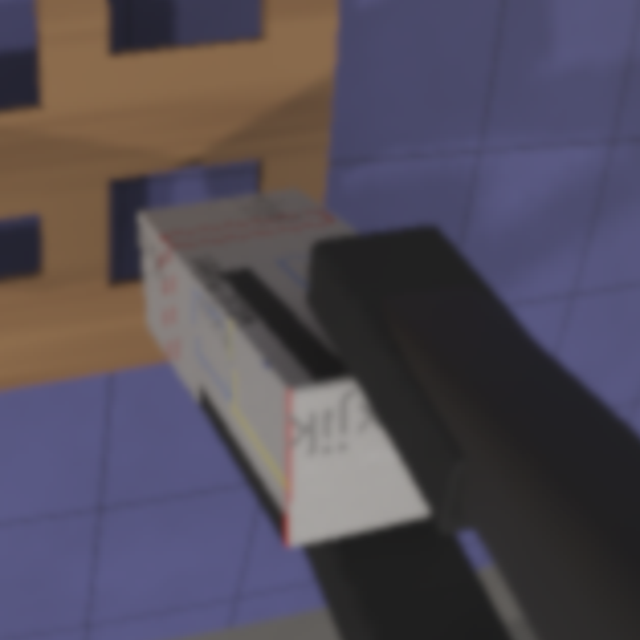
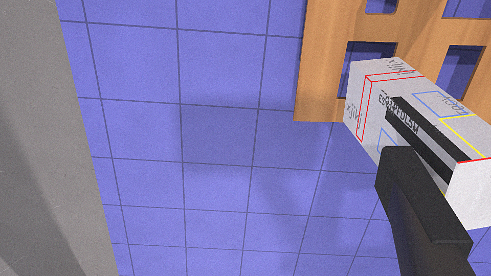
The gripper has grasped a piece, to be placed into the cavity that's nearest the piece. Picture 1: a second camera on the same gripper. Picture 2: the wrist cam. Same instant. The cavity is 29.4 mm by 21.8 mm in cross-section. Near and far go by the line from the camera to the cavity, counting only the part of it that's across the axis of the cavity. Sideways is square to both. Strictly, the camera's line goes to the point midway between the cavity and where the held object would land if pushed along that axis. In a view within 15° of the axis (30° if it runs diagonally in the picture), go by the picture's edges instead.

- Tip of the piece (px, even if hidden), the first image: (222, 256)
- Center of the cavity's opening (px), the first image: (186, 223)
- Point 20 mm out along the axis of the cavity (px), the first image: (229, 279)
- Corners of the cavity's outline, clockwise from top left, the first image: (108, 179), (263, 158), (255, 263), (108, 287)
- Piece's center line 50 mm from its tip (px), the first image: (336, 378)
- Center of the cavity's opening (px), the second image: (365, 72)
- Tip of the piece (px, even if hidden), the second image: (368, 89)
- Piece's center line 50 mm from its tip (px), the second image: (436, 157)
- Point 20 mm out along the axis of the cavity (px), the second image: (377, 95)
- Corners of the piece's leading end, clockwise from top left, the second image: (351, 62), (396, 57), (384, 114), (343, 119)
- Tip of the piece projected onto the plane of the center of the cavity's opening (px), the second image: (362, 76)
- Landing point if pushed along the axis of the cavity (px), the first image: (197, 225)

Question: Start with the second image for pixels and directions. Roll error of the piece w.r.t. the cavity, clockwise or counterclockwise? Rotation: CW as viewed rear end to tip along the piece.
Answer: Counterclockwise

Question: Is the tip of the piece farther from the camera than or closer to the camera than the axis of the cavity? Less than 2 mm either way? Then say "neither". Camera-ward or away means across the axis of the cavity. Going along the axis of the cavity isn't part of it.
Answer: neither

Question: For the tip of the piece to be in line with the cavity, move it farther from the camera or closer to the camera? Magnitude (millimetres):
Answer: Closer, 1.4 mm

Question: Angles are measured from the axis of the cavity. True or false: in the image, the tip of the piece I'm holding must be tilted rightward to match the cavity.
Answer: True

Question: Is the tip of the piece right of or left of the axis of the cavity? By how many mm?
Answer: Left, 1.9 mm
